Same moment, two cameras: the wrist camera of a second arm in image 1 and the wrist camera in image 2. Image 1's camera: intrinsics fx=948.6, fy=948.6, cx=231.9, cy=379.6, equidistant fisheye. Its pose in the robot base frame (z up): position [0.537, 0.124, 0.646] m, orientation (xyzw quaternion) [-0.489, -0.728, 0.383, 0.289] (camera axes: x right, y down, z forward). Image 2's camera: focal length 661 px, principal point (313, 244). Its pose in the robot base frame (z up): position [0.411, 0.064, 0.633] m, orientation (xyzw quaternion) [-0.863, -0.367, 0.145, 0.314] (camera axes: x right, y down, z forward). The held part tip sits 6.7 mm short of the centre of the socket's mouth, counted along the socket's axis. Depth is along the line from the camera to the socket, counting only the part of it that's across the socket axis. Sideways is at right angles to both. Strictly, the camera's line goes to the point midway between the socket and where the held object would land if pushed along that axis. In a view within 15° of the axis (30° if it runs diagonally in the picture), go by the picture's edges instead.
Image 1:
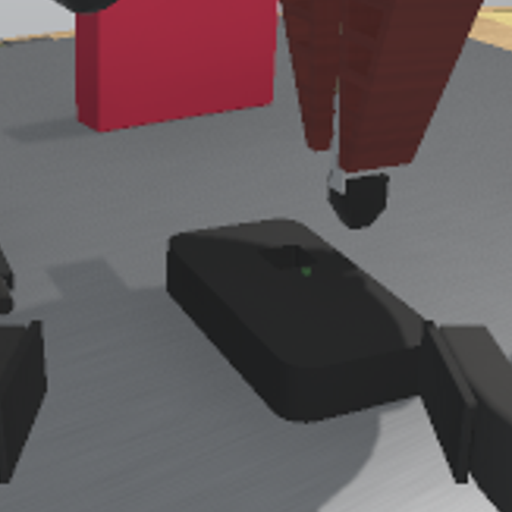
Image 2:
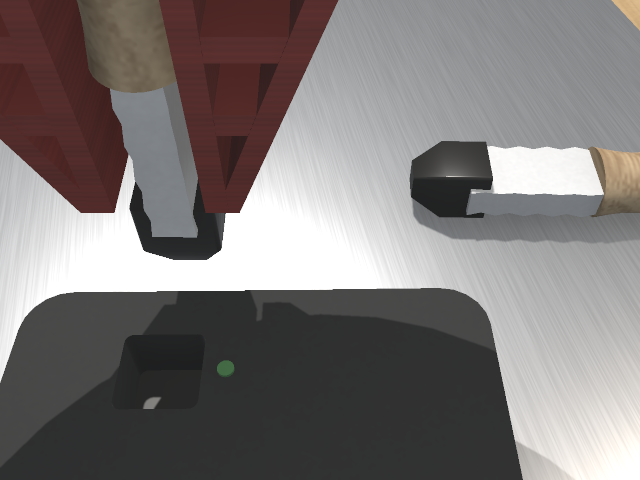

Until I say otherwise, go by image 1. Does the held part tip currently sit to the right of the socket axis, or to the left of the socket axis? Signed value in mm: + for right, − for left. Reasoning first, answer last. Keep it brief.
Bottom at (354, 224), socket at (287, 256)
Gap along the axis ≈ 6.7 mm
Pushed straight in, it lands at (351, 253)
Its miss has a component of 63.5 px right
Scale that way ≈ 4.9 px/mm
Offset = 63.5 / 4.9 = 13.0 mm
Answer: 13.0
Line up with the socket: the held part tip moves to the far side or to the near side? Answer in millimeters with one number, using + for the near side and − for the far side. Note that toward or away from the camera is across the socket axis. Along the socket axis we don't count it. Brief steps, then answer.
Image 1: bottom at (354, 224), socket at (287, 256)
Image 2: bottom at (192, 245), socket at (160, 370)
Let g be the gap along the axis, d the offset away from image 1's camera, and s the offset to the right in image 1
s ≈ 13.0 mm
In image 1 it looks 7.7 mm out along the axis: 0.91 g + 0.42 d - 0.02 s = 7.7
In image 2 it looks 8.8 mm across the axis (right is positive): -0.51 d + 0.86 s = 8.8
Solving: g = 6.6 mm, d = 4.7 mm
Answer: 4.7
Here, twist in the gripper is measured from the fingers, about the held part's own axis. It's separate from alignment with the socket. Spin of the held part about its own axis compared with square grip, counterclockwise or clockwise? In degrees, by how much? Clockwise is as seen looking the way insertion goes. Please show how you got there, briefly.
Across its bottom, its midline runs from (345, 225) to (363, 222)
Square in the fingers, that would run from (345, 225) to (363, 222)
So it's rolled about 0°
Answer: 0 degrees
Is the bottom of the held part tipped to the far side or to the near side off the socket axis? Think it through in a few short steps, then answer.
If it were straight, the held part would be seen about 67° from end-on
It's seen about 65° from end-on
Its top leans 67 - 65 = 2° to the near side, so its bottom points to the far side
Answer: Far side
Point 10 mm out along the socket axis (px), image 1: (291, 210)
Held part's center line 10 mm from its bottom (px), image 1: (358, 178)
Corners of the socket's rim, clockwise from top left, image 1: (255, 250), (296, 243), (320, 262), (277, 270)
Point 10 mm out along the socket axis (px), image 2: (141, 322)
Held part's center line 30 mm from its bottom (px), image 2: (141, 32)
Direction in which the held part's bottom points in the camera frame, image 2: [0.00, 0.62, 0.79]
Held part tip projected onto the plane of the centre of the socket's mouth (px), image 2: (200, 279)
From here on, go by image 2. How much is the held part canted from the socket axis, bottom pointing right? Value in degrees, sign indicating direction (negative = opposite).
0
